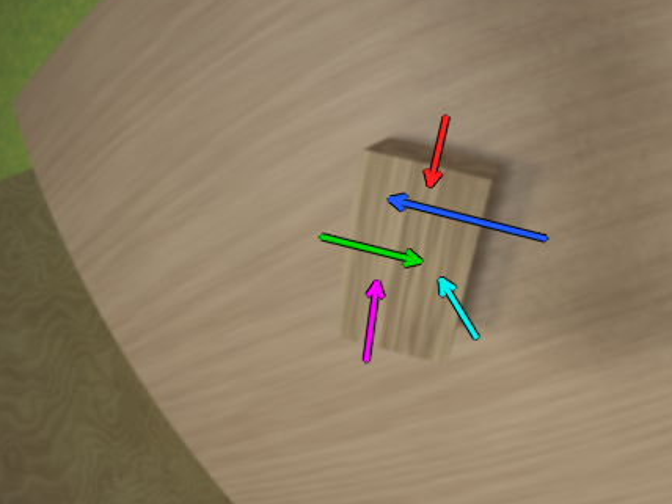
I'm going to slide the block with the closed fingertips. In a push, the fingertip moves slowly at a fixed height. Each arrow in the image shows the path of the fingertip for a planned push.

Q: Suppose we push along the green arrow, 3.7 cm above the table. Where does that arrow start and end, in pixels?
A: From [322, 236] to [419, 261]

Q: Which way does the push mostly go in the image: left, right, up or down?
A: right

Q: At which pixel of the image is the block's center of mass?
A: [415, 248]

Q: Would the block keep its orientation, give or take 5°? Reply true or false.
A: true
